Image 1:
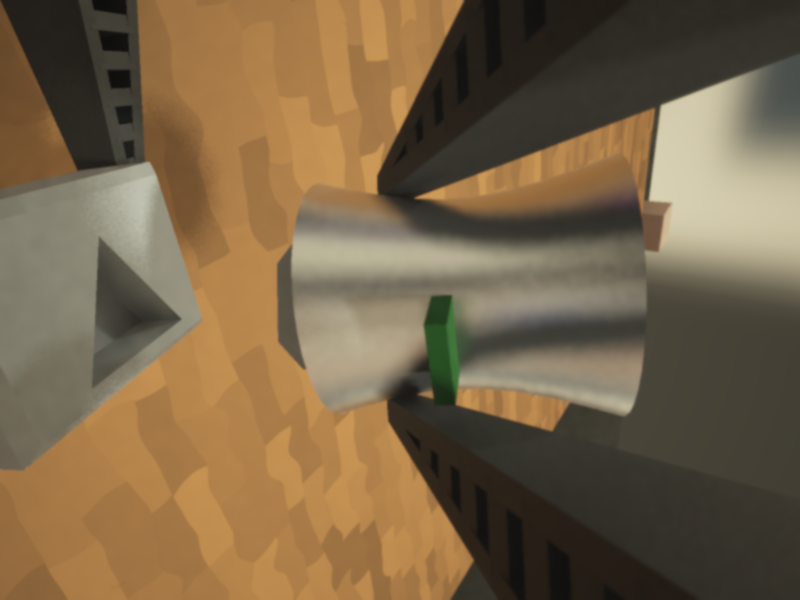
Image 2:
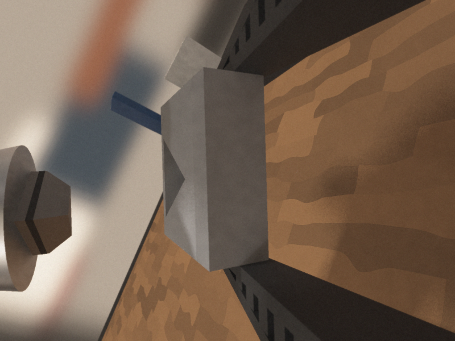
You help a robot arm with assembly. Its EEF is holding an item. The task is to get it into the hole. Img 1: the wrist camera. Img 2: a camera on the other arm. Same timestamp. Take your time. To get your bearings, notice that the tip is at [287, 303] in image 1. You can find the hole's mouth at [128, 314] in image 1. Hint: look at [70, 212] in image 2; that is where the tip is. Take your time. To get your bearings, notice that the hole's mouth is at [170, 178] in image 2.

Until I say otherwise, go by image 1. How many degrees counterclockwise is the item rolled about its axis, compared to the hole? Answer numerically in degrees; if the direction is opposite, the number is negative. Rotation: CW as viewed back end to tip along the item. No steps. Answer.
2
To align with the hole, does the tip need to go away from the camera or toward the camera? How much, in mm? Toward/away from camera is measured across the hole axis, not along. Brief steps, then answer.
Image 1: tip at [287, 303], hole at [128, 314]
Image 2: tip at [70, 212], hole at [170, 178]
Let g be the gap along the axis, d the offset away from image 1's camera, and s the offset downward in image 1
s ≈ -0.7 mm
In image 1 it looks 25.2 mm out along the axis: 0.75 g + 0.66 d = 25.2
In image 2 it looks 7.8 mm across the axis (down is positive): 0.9 d - 0.43 s = 7.8
Solving: g = 26.3 mm, d = 8.3 mm
Answer: 8.3 mm toward
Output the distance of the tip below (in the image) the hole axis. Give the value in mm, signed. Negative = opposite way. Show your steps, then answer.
Tip at [287, 303], hole at [128, 314]
Gap along the axis ≈ 26.3 mm
Pushed straight in, it lands at [161, 309]
Its miss has a component of 3.6 px up in the image
Scale that way ≈ 5.42 px/mm
Offset = 3.6 / 5.42 = 0.7 mm
Answer: -0.7
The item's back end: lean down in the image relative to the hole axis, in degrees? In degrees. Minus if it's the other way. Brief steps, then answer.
Tip at [287, 303]
50 mm back along its center line: [578, 290]
If it were straight, that would be at [578, 290]
The difference has a component of 0.0 px down in the image
At about 6.3 px/mm, that's 0.0 / 6.3 = 0.0 mm
Its back end leans asin(0.0 / 50) = 0° that way
Answer: 0
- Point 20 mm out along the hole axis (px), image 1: [230, 310]
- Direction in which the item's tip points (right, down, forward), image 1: [-0.97, 0.04, 0.22]
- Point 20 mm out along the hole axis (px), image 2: [95, 181]
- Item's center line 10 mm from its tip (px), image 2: [24, 215]
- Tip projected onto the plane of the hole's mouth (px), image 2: [168, 203]
